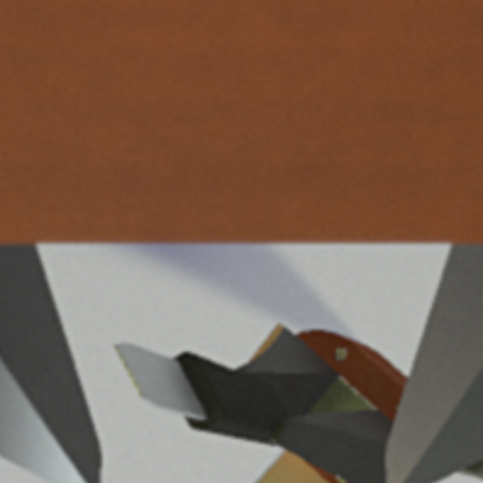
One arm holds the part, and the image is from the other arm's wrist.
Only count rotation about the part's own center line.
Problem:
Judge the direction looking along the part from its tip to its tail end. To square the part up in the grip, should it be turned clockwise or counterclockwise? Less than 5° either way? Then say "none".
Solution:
counterclockwise
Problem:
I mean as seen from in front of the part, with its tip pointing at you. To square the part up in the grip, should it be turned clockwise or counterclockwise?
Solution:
counterclockwise
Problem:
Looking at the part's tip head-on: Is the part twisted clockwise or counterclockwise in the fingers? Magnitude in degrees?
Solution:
19° clockwise
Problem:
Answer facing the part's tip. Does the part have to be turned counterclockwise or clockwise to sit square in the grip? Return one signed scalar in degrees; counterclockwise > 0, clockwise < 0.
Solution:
19
